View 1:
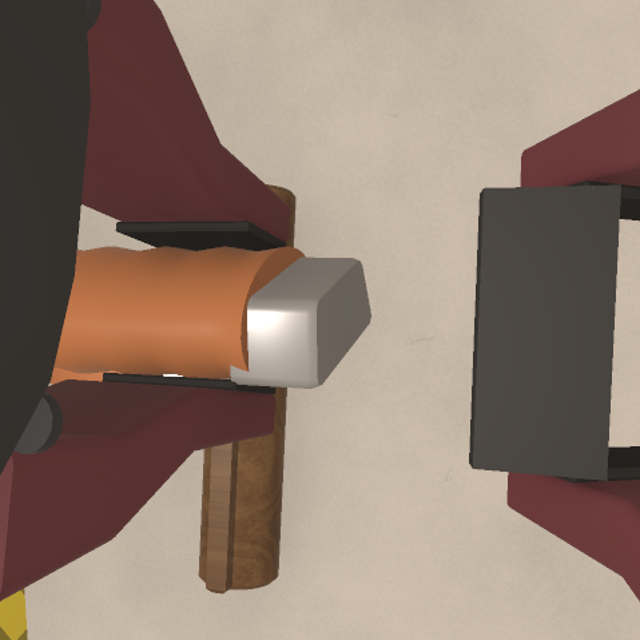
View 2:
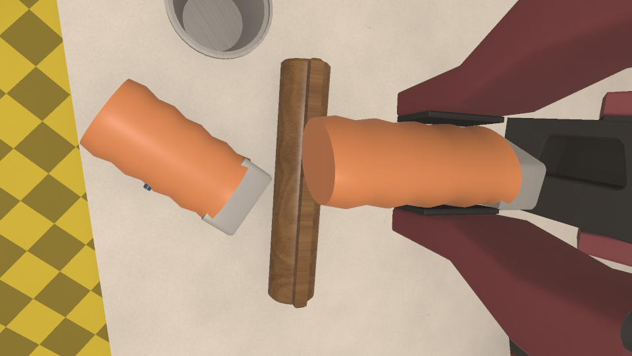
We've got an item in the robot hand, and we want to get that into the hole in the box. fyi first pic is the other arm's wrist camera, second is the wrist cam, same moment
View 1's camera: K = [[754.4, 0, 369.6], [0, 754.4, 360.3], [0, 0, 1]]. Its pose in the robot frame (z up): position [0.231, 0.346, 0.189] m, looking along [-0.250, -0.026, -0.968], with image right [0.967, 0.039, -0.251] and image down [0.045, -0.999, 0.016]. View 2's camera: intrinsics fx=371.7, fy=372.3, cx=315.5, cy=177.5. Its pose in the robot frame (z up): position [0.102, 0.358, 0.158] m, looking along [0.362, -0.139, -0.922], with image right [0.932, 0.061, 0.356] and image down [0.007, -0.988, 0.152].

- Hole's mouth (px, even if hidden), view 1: [497, 300]
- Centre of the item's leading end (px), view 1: [344, 315]
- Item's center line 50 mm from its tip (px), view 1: [76, 308]
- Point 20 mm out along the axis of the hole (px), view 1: [365, 297]
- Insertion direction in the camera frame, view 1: [0.96, 0.05, -0.29]
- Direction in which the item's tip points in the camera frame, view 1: [0.96, 0.05, -0.29]
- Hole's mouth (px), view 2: [576, 159]
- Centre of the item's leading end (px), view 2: [509, 165]
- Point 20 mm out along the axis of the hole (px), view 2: [528, 157]
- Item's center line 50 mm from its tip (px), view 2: [358, 160]
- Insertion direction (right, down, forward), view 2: [0.95, 0.01, 0.32]
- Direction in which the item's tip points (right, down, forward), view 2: [0.95, 0.01, 0.32]
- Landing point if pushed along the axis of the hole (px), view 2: [568, 167]
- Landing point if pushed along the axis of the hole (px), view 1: [498, 320]
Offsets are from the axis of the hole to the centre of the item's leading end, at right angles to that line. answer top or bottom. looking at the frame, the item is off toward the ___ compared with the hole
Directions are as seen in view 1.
bottom
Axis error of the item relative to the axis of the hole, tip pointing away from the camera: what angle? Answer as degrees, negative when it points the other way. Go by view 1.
0
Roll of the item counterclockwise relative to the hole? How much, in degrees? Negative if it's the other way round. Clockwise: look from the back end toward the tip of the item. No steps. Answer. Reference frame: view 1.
-22
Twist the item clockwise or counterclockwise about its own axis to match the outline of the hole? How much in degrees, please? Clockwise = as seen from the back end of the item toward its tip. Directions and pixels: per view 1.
Counterclockwise, 22 degrees
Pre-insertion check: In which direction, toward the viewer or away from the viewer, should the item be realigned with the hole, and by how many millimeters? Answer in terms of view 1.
Toward the viewer, 2.1 mm
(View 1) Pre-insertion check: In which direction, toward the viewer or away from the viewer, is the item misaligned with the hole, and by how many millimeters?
Away from the viewer, 2.1 mm
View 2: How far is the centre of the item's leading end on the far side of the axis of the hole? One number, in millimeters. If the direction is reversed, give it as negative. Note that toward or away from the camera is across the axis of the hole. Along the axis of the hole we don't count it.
+2.5
